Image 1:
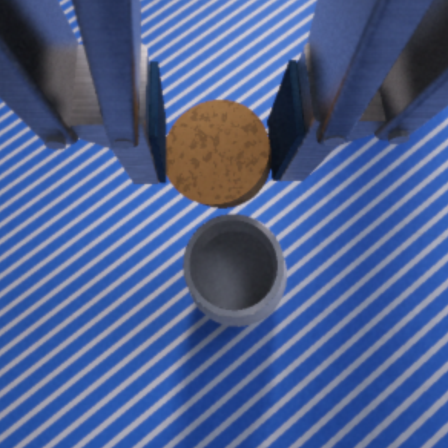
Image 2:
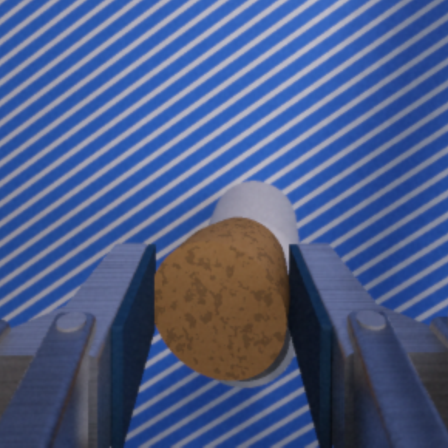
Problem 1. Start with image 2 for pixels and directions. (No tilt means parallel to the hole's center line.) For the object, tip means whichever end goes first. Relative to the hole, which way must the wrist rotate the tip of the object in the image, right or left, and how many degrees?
Left, 10 degrees
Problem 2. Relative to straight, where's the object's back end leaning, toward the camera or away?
It's leaning away from the camera.
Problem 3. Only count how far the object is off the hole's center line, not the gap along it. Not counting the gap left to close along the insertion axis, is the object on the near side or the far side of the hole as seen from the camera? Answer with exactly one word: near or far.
near
